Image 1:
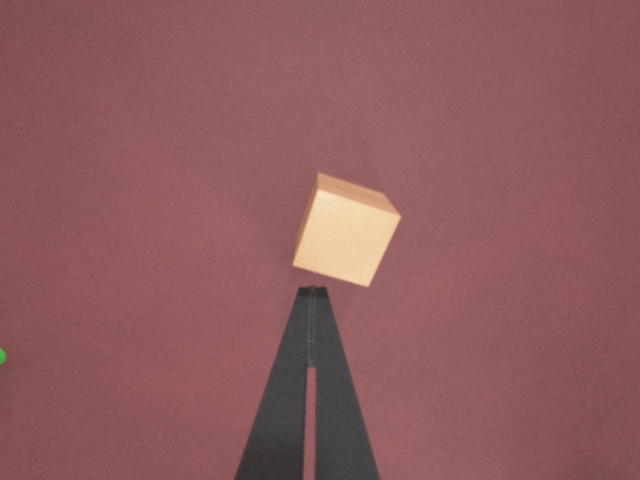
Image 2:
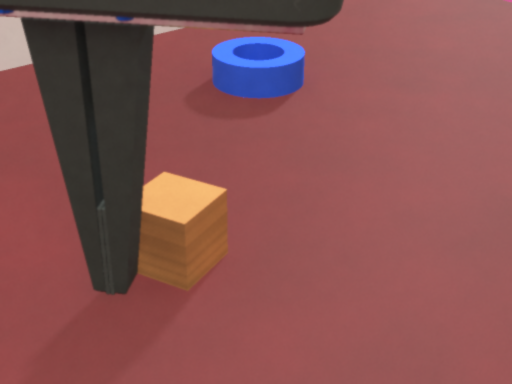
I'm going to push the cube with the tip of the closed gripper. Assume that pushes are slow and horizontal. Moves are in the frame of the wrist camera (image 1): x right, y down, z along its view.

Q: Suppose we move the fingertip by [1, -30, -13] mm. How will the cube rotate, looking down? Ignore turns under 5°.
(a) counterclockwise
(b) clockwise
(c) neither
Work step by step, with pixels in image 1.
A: The push goes from [312, 296] to [314, 229].
In image 1, it goes mostly up.
The center of mass is at [341, 226].
The push's line passes left of the center of mass.
Pushing up, left of the center of mass, turns it clockwise.
Answer: b
